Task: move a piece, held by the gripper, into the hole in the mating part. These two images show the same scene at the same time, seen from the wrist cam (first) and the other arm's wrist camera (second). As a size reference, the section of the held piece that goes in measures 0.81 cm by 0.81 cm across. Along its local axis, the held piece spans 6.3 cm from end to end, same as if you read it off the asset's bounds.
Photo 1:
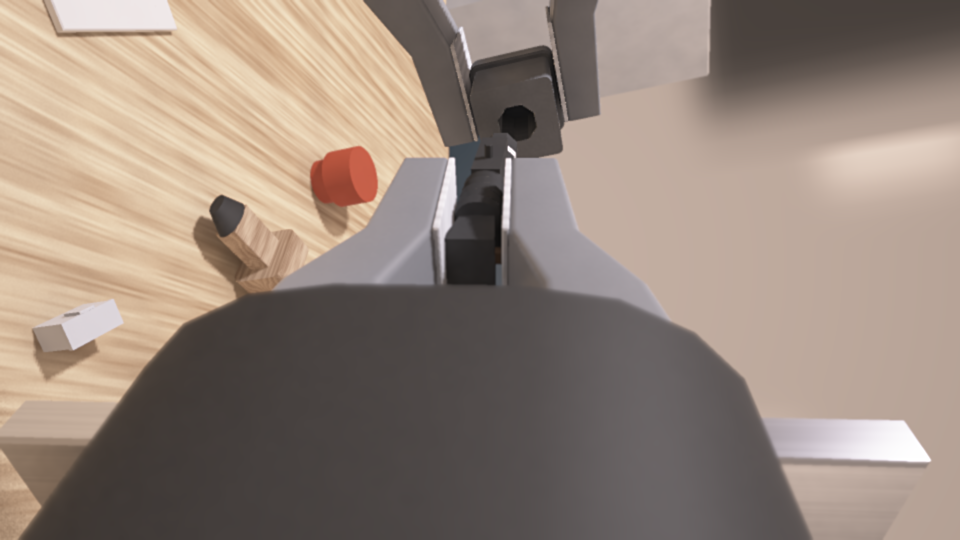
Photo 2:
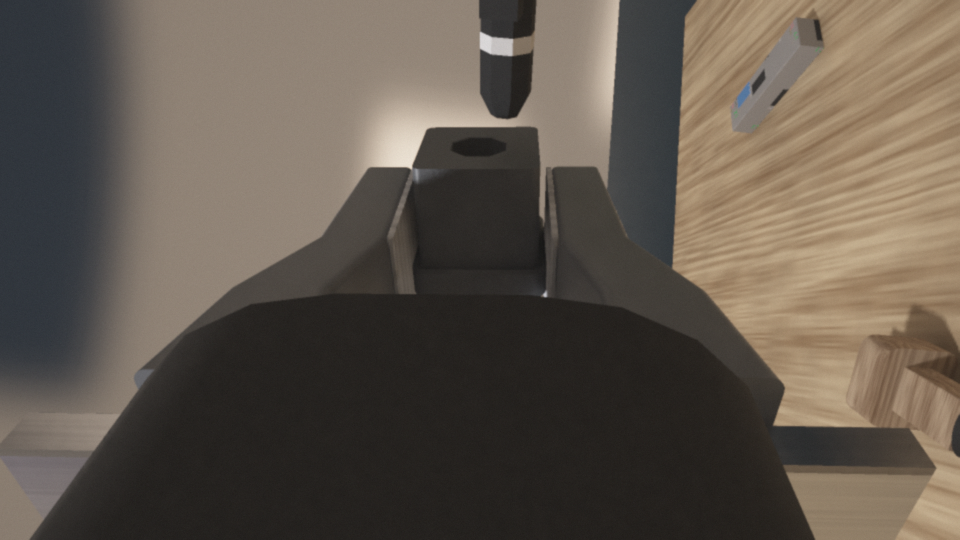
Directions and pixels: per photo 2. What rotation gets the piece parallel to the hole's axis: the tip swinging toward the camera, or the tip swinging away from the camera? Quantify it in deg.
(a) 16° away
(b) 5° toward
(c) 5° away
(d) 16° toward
b

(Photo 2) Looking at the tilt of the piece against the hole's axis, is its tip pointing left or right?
Left

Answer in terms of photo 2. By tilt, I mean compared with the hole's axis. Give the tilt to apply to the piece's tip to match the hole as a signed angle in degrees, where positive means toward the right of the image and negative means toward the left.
+2°

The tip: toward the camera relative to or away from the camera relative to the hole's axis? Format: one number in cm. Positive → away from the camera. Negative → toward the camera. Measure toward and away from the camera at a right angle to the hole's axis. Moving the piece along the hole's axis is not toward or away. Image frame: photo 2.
0.2
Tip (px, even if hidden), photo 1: (502, 144)
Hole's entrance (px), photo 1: (517, 123)
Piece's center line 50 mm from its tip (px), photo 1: (478, 232)
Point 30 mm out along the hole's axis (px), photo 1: (516, 175)
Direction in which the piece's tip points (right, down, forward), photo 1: [0.10, -0.50, 0.86]
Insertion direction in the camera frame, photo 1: [0.04, -0.56, 0.83]
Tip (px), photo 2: (504, 113)
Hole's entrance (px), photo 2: (479, 146)
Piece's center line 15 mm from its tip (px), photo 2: (508, 22)
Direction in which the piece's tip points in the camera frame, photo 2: [-0.02, 0.81, 0.59]
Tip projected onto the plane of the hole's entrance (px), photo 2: (505, 141)
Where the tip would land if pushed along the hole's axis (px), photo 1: (502, 136)

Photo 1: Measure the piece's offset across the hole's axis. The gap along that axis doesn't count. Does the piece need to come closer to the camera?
Yes.

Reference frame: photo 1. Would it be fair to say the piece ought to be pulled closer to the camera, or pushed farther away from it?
pulled

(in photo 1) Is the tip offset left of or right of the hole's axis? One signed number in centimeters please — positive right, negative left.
-0.4

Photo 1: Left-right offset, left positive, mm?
4 mm

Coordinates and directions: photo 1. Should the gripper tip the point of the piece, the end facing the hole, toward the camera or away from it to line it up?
Toward the camera

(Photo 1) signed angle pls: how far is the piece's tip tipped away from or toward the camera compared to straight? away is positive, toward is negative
+4°

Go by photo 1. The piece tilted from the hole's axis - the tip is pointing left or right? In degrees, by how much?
Right, 4°

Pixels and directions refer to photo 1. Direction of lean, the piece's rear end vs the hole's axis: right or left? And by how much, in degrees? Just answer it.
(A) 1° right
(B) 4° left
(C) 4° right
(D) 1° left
B
